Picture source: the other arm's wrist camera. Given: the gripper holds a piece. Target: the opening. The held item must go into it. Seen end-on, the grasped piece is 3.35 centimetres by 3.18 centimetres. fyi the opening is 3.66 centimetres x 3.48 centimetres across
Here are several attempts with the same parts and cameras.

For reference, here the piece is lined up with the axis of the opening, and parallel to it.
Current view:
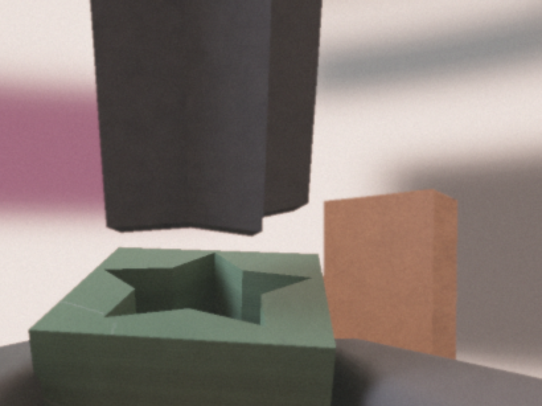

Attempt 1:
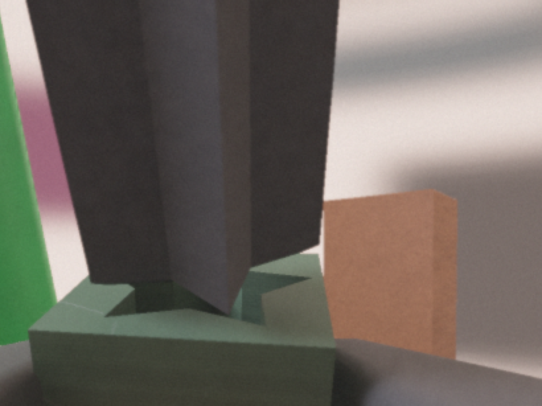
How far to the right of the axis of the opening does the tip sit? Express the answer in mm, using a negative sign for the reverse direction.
0.2

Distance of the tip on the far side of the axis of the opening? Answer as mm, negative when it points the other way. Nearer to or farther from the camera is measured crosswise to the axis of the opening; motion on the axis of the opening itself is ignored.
-3.7

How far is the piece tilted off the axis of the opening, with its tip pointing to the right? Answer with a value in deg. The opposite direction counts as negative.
3

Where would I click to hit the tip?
[201, 251]

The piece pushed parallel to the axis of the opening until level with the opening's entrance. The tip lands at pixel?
[201, 292]

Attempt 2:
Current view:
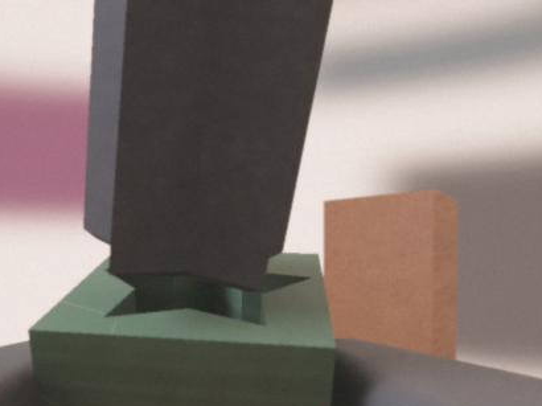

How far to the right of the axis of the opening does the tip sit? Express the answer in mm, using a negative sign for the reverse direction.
-2.5

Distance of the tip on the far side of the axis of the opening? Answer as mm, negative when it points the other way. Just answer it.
-0.9

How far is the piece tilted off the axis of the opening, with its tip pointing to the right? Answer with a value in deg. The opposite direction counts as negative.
-8

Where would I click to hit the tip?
[184, 257]

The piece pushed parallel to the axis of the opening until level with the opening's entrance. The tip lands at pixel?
[184, 286]

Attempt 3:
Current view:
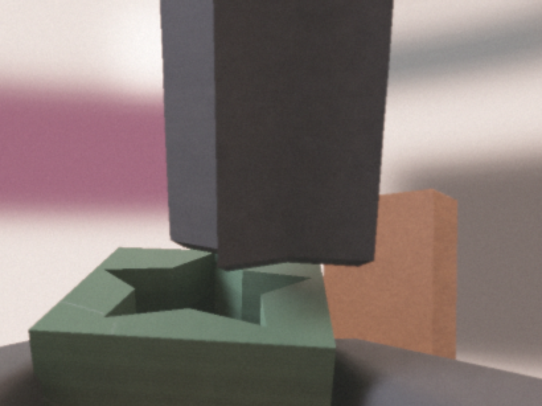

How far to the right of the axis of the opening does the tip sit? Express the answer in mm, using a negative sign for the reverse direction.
12.1

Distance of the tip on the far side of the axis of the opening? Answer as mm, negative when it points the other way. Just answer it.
-0.1

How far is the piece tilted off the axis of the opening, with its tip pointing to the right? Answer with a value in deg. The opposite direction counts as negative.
1

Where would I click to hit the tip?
[276, 250]

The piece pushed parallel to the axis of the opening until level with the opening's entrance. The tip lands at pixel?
[274, 285]

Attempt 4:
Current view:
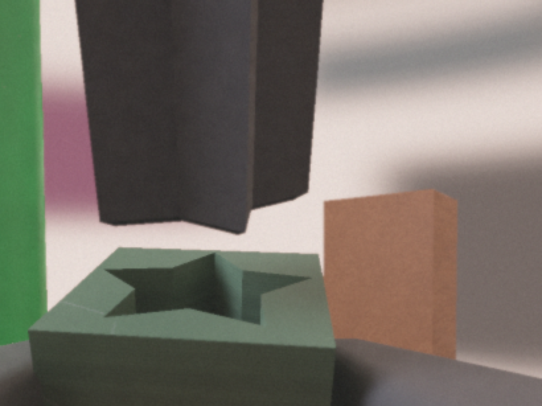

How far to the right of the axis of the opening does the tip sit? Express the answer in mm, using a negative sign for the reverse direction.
-0.2

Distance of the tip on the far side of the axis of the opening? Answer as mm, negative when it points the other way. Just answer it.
2.5

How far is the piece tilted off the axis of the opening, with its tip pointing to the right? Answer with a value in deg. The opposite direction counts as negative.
1

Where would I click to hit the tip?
[197, 204]

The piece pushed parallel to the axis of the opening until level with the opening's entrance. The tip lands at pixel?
[198, 279]

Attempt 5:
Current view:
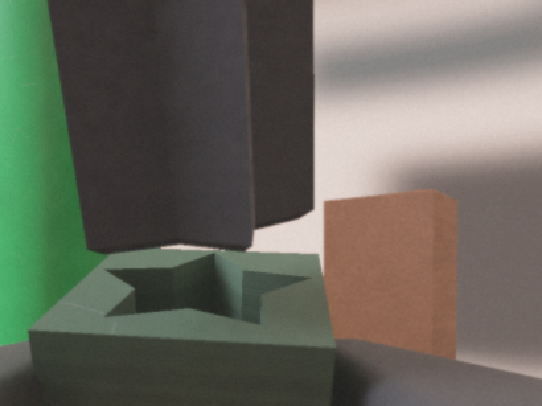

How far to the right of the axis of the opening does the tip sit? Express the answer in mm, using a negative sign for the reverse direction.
-0.7

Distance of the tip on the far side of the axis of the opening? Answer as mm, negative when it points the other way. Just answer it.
-6.5

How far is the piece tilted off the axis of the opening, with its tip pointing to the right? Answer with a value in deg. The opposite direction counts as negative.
4

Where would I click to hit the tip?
[194, 230]

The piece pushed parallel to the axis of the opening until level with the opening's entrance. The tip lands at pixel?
[195, 298]

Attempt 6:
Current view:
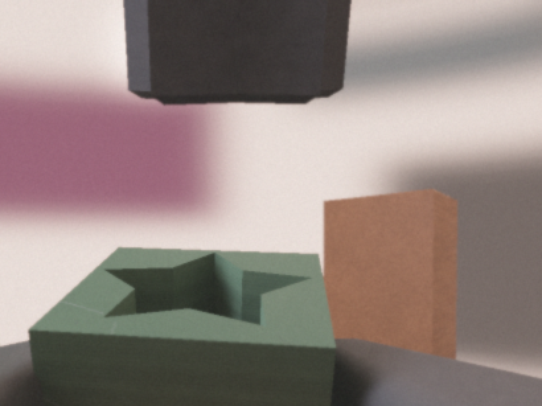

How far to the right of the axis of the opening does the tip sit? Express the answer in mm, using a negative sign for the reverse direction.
5.2

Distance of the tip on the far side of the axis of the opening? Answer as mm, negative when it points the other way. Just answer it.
2.7

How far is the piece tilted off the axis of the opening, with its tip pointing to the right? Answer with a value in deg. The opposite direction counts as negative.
0

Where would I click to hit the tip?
[234, 99]

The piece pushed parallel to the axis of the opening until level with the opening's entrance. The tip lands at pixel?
[231, 279]
